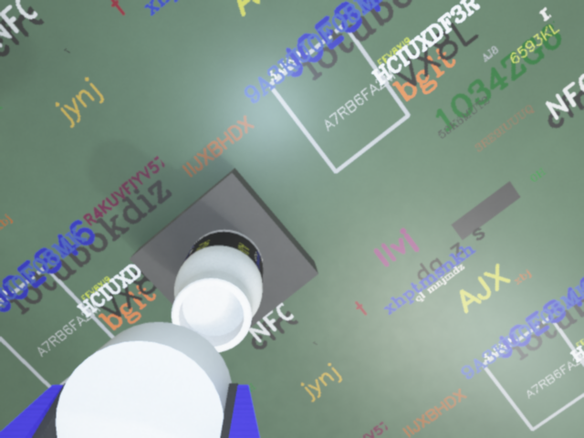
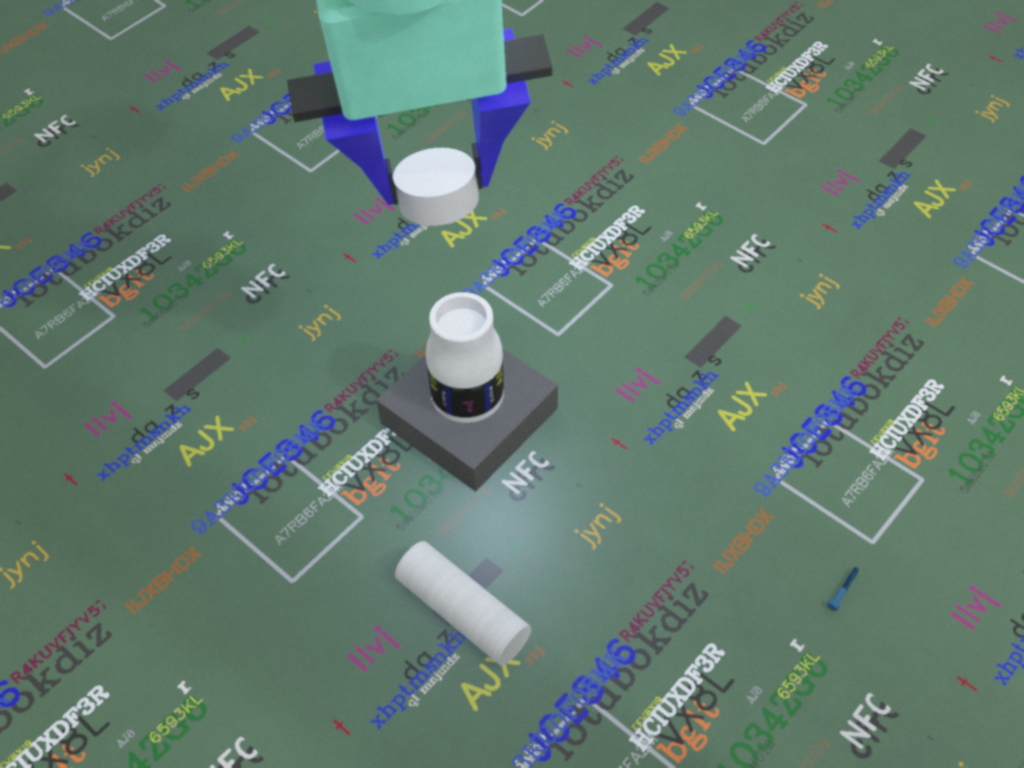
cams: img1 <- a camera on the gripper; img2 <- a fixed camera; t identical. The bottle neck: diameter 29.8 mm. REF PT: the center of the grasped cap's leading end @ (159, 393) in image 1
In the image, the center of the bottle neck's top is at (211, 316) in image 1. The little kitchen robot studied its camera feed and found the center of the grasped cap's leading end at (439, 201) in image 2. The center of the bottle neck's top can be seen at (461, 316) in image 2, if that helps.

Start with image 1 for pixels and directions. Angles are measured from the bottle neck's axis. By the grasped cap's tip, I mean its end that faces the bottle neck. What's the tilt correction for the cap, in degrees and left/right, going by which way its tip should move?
6° left
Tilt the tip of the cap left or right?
Left
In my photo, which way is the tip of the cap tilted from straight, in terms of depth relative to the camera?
Away from the camera
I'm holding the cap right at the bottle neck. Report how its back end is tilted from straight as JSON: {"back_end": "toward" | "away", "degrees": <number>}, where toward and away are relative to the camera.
{"back_end": "toward", "degrees": 8}
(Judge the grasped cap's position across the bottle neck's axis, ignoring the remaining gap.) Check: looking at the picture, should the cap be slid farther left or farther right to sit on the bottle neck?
Farther right
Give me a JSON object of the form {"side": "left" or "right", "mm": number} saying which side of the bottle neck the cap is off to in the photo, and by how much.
{"side": "left", "mm": 7.4}
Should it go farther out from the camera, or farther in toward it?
Farther out from the camera, 7.9 mm.
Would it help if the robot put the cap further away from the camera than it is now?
Yes
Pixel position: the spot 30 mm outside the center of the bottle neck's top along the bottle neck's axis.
(201, 355)
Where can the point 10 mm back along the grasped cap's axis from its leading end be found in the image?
(147, 412)
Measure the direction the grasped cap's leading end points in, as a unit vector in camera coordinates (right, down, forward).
[0.00, -0.05, 1.00]
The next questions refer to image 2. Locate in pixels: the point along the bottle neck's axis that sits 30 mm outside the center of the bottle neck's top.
(457, 273)
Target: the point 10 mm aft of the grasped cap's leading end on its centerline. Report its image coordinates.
(435, 182)
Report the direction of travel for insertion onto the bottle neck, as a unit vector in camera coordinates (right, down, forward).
[0.02, 0.59, 0.81]
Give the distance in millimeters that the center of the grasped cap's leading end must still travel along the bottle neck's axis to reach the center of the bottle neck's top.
67.2 mm
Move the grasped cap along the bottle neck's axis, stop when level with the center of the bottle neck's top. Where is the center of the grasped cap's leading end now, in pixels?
(448, 301)
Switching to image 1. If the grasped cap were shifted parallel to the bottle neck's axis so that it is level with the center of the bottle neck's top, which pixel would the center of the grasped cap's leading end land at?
(198, 292)
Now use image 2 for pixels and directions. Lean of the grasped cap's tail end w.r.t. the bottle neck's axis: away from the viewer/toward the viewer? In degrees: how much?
Away, 9°
